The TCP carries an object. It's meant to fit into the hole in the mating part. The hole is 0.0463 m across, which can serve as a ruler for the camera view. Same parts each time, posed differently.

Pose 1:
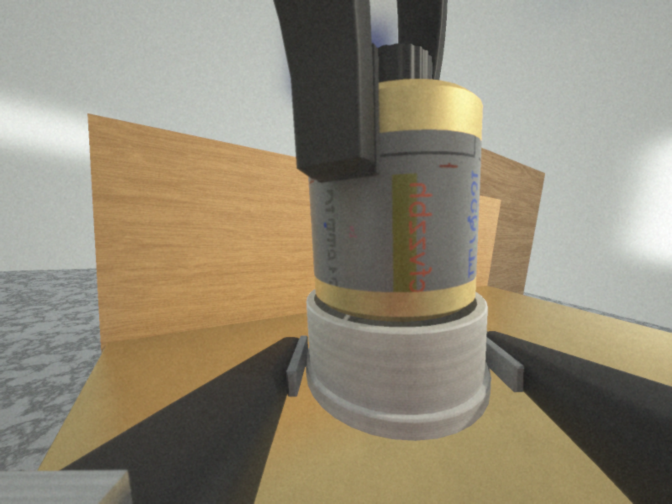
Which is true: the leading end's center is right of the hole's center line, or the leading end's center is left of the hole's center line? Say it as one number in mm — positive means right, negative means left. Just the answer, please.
0.0
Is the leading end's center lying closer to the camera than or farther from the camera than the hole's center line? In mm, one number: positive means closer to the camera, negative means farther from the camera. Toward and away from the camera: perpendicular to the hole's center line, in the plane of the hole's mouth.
0.0
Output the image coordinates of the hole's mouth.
(389, 293)
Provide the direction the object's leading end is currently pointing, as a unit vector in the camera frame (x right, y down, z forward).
[0.05, 0.99, 0.15]

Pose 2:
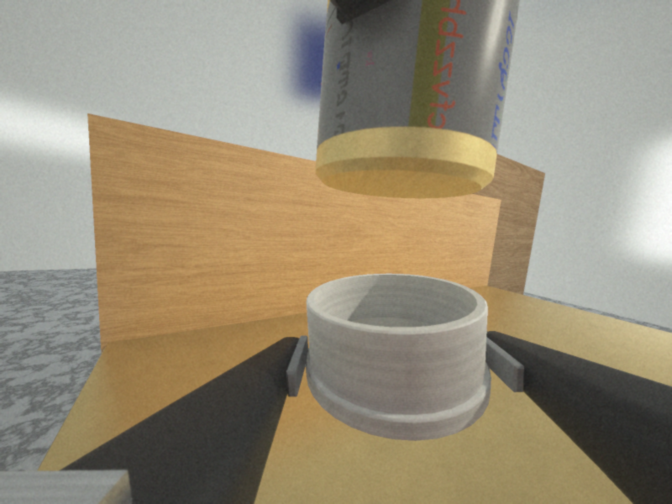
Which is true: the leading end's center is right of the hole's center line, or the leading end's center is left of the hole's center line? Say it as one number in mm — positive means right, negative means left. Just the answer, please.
2.1
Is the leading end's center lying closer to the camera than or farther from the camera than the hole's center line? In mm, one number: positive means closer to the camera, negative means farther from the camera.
1.9
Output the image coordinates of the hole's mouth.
(389, 293)
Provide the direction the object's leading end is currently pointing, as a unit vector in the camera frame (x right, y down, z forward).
[-0.08, 0.99, 0.10]
